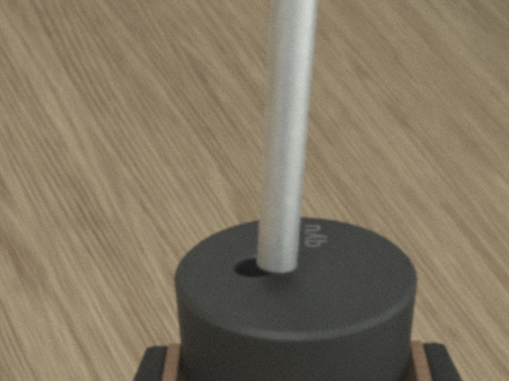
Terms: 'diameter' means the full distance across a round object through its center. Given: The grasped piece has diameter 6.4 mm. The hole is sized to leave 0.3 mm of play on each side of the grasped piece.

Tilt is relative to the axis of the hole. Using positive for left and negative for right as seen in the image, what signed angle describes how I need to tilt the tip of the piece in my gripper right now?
-4°
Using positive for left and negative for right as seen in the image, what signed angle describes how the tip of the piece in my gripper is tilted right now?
4°
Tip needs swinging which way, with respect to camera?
Away from the camera.
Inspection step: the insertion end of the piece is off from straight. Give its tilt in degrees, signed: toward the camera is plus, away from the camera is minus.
5°
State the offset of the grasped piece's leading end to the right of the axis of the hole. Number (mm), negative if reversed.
3.7
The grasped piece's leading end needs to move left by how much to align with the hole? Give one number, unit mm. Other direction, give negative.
3.7
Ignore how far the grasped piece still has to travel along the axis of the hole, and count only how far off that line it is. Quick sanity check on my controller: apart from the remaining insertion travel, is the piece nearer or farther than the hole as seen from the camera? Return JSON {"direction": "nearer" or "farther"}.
{"direction": "nearer"}
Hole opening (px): (254, 265)
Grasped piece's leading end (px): (276, 264)
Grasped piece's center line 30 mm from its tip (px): (289, 65)
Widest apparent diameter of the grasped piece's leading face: 39 px
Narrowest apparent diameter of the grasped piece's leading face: 16 px
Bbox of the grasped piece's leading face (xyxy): [257, 256, 296, 272]
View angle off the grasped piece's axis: 67 deg
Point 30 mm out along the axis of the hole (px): (248, 79)
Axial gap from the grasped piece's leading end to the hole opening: 2.1 mm
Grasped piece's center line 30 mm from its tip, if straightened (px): (274, 70)
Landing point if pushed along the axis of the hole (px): (277, 275)
